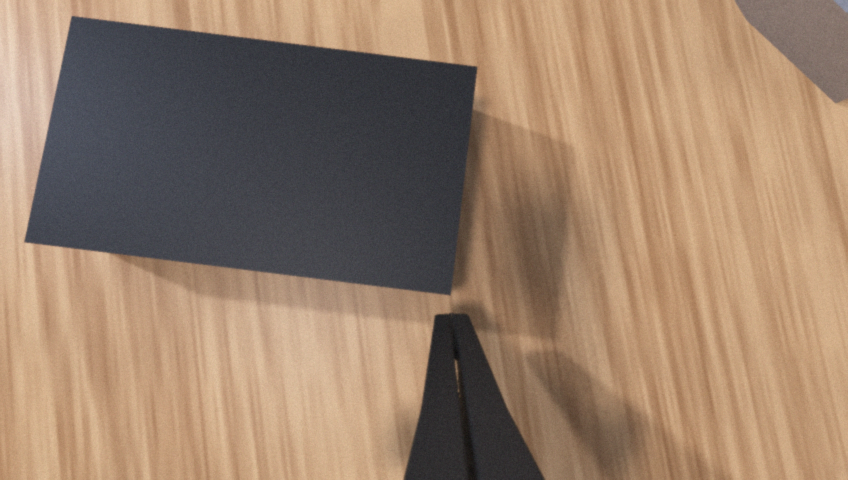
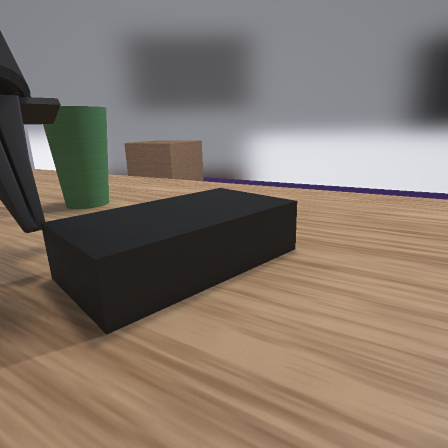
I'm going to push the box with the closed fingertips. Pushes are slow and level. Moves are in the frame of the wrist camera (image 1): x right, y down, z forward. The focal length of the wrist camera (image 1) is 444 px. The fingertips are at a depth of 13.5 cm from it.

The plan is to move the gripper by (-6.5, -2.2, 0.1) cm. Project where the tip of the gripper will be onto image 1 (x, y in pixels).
(239, 245)

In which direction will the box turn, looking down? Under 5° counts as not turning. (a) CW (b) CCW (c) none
c

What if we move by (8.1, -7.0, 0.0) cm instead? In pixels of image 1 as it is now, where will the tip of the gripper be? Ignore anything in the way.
(718, 89)

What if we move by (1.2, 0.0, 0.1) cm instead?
(491, 318)
